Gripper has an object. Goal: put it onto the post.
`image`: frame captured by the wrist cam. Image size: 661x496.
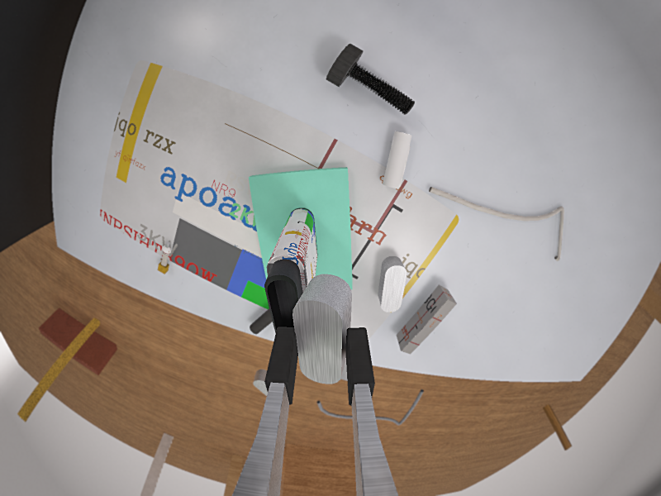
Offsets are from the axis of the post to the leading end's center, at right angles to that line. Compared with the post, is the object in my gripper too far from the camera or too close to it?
It's too close to the camera.
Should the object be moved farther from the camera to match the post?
Yes
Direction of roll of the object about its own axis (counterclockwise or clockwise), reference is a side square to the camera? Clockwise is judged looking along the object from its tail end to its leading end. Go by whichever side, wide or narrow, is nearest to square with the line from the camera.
Counterclockwise
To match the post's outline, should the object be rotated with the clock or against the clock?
against
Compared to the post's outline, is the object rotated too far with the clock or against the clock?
with
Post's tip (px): (285, 314)
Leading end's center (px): (330, 320)
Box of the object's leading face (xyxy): [308, 273, 351, 356]
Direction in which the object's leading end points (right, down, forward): [0.26, -0.43, 0.87]
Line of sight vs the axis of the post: 40 degrees
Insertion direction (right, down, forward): [0.00, -0.42, 0.91]
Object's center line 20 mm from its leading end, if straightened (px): (330, 346)
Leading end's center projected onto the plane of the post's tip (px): (330, 309)
